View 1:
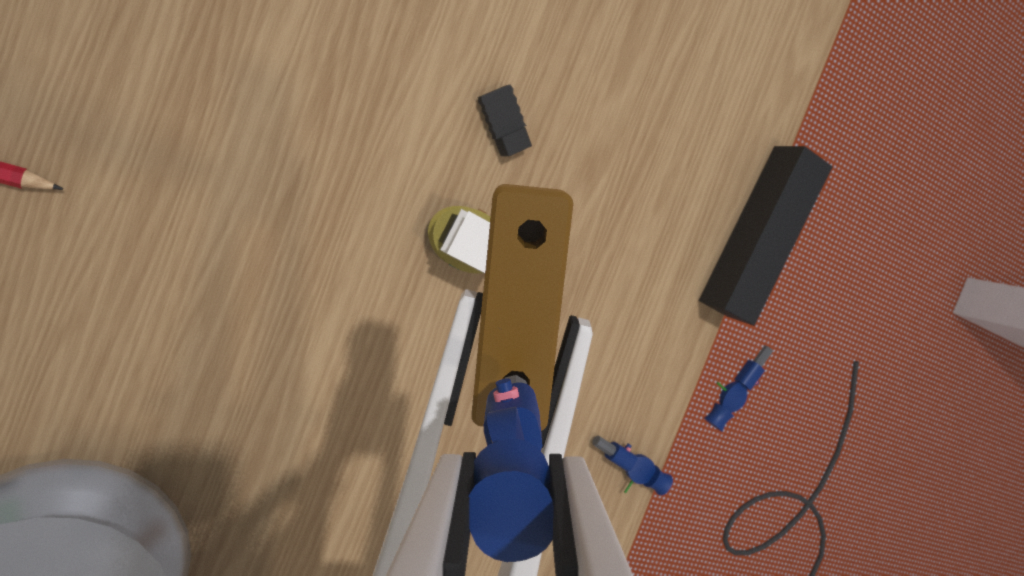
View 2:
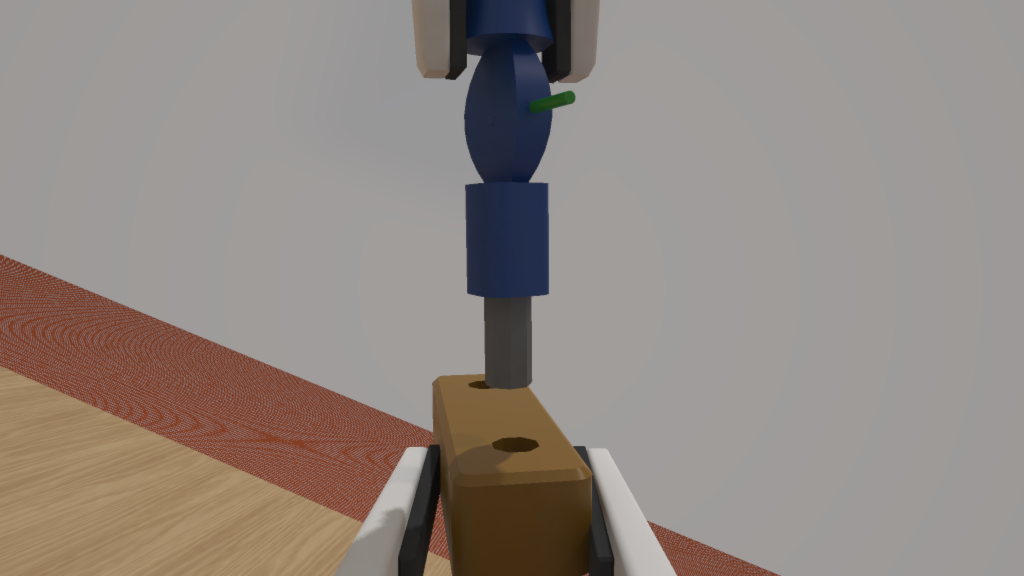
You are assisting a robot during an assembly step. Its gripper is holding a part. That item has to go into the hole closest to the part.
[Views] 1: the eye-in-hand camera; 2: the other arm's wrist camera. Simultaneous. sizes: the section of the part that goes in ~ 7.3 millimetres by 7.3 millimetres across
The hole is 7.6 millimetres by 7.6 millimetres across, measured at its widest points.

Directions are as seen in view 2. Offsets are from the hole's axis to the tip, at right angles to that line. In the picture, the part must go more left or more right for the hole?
More right
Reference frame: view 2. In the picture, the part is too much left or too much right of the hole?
Too much left
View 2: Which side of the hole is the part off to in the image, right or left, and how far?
Left, 1.1 mm
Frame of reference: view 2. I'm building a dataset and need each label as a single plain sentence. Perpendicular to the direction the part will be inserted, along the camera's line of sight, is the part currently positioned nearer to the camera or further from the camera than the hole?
It is positioned further from the camera.
